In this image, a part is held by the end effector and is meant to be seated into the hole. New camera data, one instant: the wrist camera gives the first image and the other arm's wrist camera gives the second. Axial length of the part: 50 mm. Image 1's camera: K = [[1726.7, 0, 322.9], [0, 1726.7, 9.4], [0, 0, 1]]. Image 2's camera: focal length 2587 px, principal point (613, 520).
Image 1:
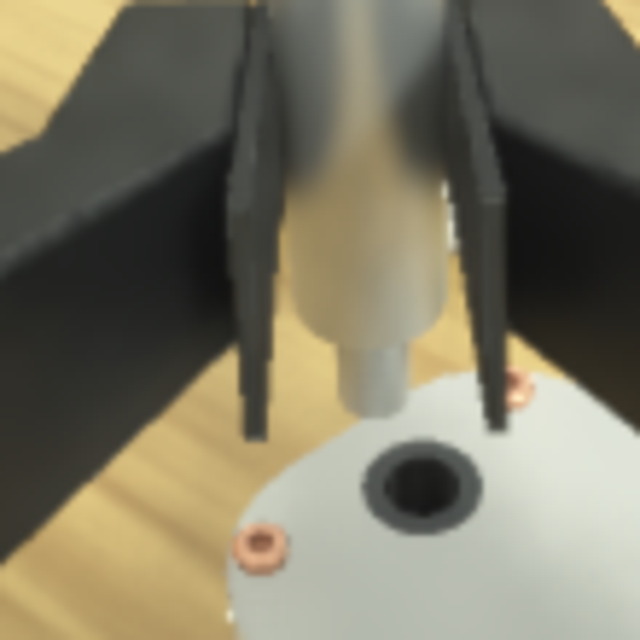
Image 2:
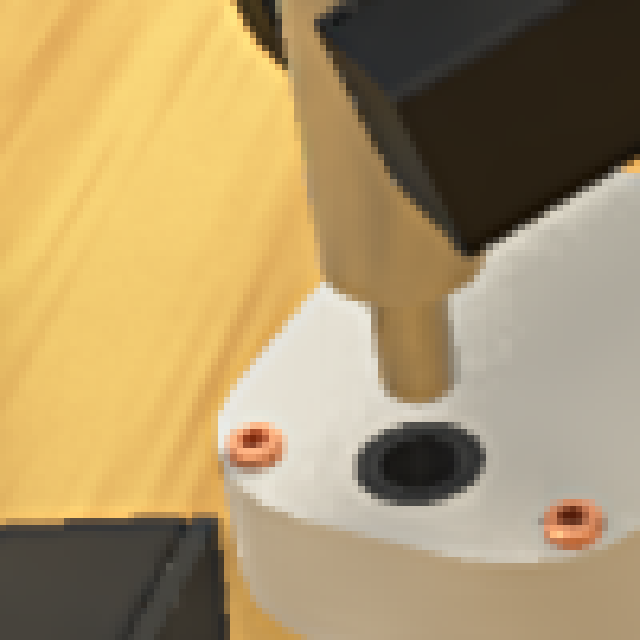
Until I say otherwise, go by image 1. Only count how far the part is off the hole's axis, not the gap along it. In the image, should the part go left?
No
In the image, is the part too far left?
Yes
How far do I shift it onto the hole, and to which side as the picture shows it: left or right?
3.4 mm to the right
